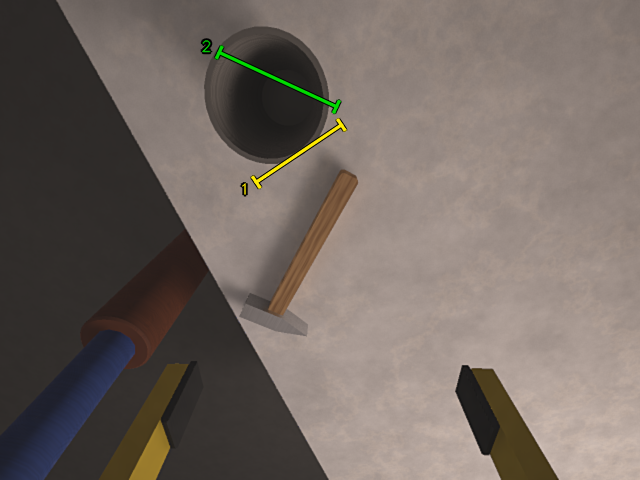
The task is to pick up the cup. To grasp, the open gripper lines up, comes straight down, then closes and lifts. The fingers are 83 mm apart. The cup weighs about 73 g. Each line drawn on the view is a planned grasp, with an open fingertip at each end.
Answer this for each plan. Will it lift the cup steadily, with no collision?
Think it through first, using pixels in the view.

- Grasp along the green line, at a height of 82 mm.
Open fingertips: [219, 52] and [336, 106]
Way in: clear.
The fingers overlap it by 25 mm from their tips.
Width at the pads: 73 mm
Once gripped, the pads press on it about 20° from head-on.
Weight: about 73 g
Center of mass: [279, 99], 13 mm horizontally from the middle of where it's gripped
The pads can hold that.
Answer: Yes.
